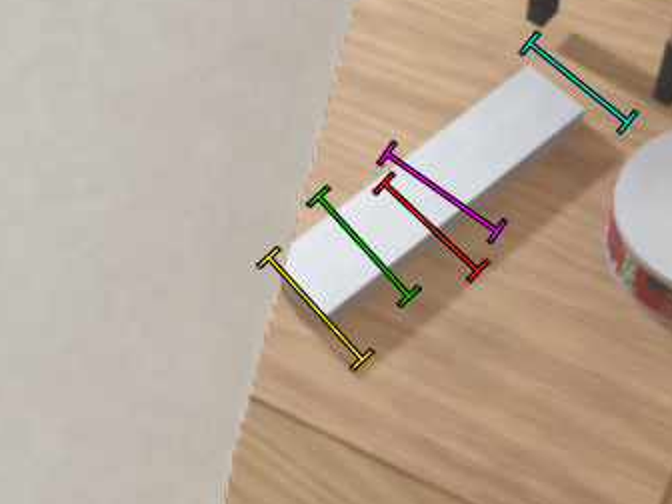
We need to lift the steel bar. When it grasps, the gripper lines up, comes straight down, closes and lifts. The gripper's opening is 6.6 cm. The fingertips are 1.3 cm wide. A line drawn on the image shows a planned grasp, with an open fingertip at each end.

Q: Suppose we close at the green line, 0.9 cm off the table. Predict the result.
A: It swings in the fingers, since they grip too far from its center of mass.
